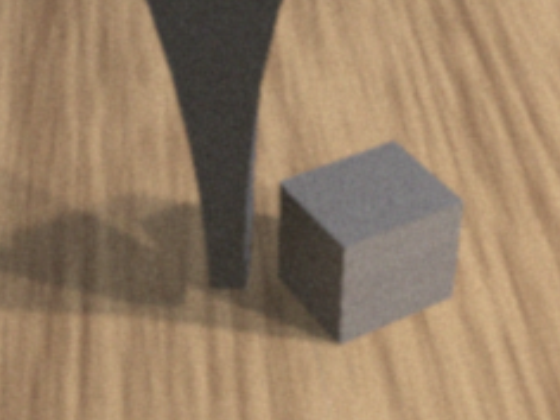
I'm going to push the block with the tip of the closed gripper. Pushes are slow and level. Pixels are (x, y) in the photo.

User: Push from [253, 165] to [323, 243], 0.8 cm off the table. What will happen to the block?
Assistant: It slides, and turns counterclockwise by about 30° (seen from above).
